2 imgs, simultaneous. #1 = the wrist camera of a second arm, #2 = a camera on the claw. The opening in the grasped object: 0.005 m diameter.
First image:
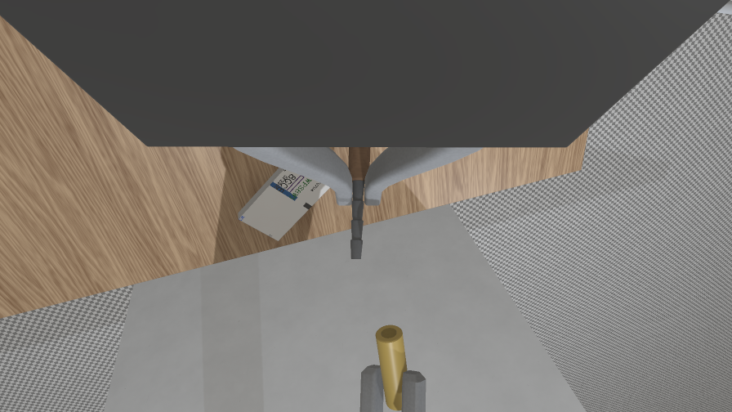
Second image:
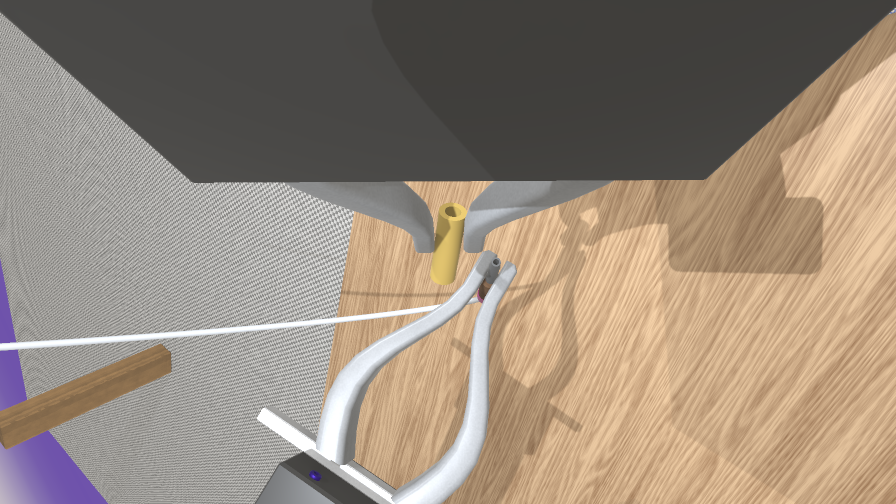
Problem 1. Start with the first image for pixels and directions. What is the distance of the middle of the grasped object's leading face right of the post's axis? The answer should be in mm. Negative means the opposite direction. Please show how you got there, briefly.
Leading end at [388, 333], post at [356, 259]
Gap along the axis ≈ 23.1 mm
Pushed straight on, it lands at [390, 259]
Its miss has a component of 34.4 px right
Scale that way ≈ 2.92 px/mm
Offset = 34.4 / 2.92 = 11.8 mm
=> 11.8

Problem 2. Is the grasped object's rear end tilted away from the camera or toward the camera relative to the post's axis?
Away

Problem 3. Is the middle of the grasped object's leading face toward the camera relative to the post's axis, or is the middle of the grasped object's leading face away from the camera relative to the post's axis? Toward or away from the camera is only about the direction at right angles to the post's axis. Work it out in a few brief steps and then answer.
The first image: leading end at [388, 333], post at [356, 259]
The second image: leading end at [442, 276], post at [496, 261]
Let g be the gap along the axis, d the offset away from the first image's camera, and s the offset to the right in the first image
s ≈ 11.8 mm
In the first image it looks 22.8 mm out along the axis: 1.0 g + 0.01 d = 22.8
In the second image it looks -9.9 mm out along the axis: 0.27 g + 0.94 d + 0.2 s = -9.9
Solving: g = 23.0 mm, d = -19.6 mm
=> Toward

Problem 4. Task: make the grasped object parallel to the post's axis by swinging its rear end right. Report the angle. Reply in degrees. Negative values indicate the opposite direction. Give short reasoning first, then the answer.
Leading end at [388, 333]
20 mm back along its center line: [395, 381]
If it were straight, that would be at [387, 399]
The difference has a component of 9.5 px right
At about 3.12 px/mm, that's 9.5 / 3.12 = 3.0 mm
Its rear end leans asin(3.0 / 20) = 9° that way, so its leading end points left
=> -9
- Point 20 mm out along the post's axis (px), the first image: [354, 315]
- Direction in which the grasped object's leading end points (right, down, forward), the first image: [-0.13, -0.91, -0.38]
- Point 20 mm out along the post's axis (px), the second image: [500, 247]
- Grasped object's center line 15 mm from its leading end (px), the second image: [447, 243]
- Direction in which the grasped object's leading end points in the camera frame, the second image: [-0.12, 0.72, 0.68]
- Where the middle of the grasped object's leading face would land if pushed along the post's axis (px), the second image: [443, 290]

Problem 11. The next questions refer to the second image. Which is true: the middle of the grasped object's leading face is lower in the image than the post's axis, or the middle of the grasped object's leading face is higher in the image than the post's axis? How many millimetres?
Lower, 11.0 mm

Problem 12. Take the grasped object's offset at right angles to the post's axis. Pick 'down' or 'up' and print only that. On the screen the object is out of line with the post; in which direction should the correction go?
up

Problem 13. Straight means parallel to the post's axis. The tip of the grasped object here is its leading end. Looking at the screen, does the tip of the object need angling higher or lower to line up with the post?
Higher

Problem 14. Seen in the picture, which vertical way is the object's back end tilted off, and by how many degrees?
Up, 31°
